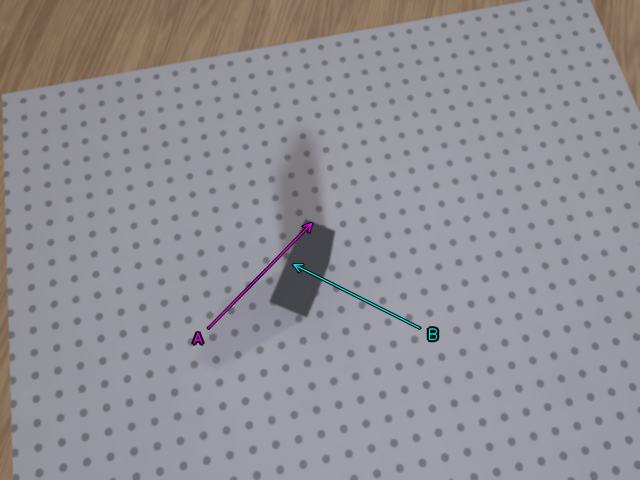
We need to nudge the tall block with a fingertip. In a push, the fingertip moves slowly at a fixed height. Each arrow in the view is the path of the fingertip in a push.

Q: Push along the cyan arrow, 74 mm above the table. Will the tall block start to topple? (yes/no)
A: yes

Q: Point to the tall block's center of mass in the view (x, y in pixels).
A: [306, 278]
